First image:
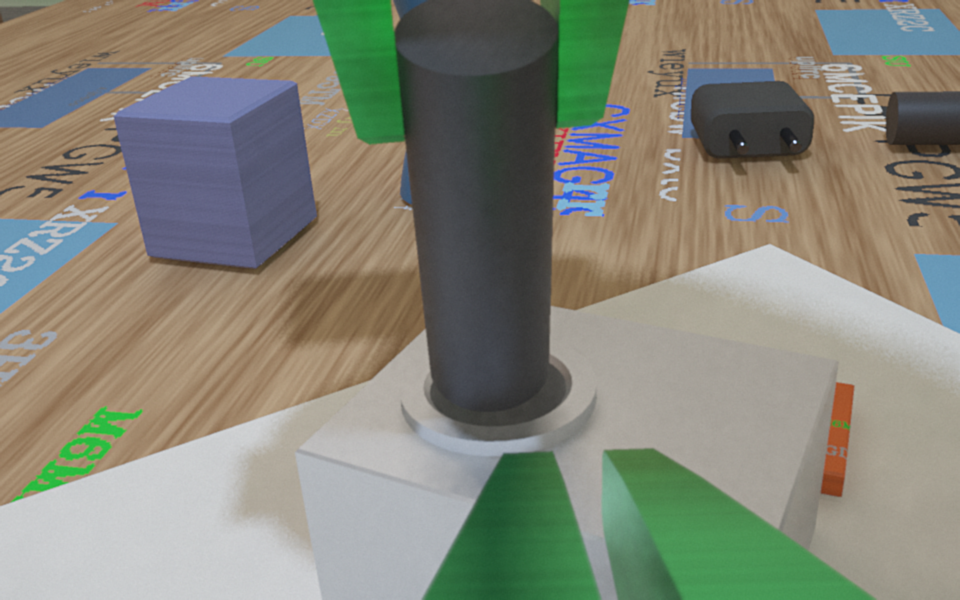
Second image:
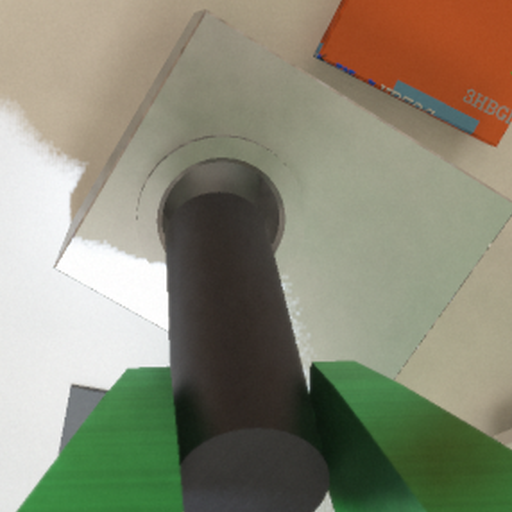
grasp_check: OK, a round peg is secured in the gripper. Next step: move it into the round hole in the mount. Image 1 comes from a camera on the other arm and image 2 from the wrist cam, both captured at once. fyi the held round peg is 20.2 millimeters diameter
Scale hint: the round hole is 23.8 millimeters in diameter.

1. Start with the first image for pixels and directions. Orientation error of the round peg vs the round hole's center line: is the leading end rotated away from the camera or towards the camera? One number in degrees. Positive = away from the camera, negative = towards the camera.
+17
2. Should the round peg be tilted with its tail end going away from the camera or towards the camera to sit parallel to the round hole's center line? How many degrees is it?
17 degrees away
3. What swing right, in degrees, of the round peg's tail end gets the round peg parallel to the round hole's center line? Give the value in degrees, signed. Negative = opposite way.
-1
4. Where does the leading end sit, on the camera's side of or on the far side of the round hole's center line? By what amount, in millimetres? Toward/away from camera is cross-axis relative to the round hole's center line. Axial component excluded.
2.2 mm to the camera's side
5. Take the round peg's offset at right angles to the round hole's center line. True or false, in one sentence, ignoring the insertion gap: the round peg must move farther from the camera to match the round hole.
True, it must move farther from the camera.
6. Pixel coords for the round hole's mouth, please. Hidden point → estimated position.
x=497, y=382
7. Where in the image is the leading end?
x=489, y=364
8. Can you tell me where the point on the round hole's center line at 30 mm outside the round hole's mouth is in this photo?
x=488, y=224
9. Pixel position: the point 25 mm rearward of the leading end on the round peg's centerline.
x=484, y=255
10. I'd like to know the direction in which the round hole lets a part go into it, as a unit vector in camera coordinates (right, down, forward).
[0.06, 0.88, 0.47]
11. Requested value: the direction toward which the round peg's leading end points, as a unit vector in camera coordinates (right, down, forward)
[0.03, 0.70, 0.71]
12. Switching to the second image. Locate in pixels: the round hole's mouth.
x=221, y=221
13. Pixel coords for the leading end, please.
x=216, y=237
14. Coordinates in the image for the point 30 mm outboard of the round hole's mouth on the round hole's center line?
x=237, y=262
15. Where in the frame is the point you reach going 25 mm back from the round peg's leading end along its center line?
x=227, y=313
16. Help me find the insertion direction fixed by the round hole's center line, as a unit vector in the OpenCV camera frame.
[-0.01, -0.24, 0.97]
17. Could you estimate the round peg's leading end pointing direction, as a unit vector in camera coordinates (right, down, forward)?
[-0.01, -0.51, 0.86]
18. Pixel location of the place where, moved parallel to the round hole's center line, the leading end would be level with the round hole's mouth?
x=214, y=231
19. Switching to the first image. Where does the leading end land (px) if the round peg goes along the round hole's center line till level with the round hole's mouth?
x=490, y=389
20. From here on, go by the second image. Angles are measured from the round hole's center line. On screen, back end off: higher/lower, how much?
Lower, 17°
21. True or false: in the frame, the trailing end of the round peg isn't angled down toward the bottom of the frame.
False
